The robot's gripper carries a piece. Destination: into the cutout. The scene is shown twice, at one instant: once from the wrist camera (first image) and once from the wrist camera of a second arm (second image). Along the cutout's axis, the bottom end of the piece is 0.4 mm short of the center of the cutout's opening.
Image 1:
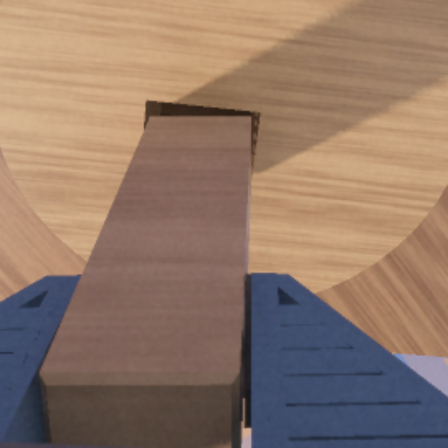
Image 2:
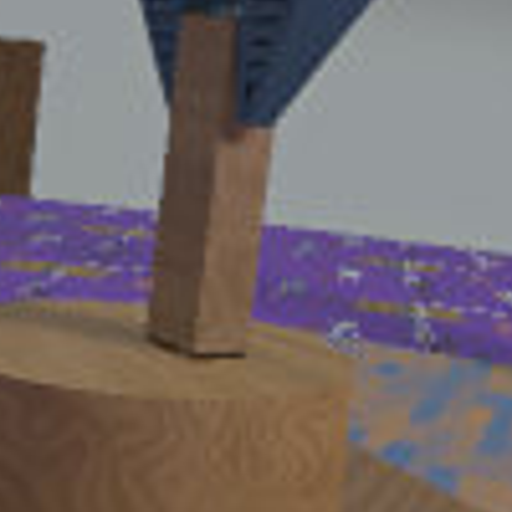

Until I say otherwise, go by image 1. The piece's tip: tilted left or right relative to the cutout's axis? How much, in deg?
Right, 1.2°
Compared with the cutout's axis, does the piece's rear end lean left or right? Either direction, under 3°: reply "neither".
neither
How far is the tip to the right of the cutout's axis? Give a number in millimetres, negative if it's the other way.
1
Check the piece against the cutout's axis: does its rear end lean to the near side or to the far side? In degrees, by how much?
0.0°
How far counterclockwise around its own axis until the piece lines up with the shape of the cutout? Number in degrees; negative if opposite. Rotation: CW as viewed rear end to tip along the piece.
-6.7
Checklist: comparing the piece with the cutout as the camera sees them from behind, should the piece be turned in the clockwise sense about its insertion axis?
Yes
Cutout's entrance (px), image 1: (199, 144)
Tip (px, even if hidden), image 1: (201, 147)
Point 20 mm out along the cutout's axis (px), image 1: (192, 189)
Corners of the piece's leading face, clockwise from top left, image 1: (155, 118), (247, 119), (247, 175), (157, 174)
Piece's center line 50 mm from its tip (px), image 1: (171, 291)
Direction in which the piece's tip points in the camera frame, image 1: [-0.02, -0.27, 0.96]
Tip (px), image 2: (195, 345)
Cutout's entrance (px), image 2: (195, 347)
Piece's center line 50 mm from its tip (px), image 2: (220, 128)
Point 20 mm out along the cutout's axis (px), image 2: (203, 261)
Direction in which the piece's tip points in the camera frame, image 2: [-0.14, 0.97, 0.21]
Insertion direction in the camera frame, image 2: [-0.13, 0.97, 0.20]
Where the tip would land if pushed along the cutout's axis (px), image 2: (195, 346)
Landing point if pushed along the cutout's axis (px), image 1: (201, 146)
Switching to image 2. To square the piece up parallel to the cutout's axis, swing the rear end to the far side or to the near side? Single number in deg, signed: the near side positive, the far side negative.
-1.1
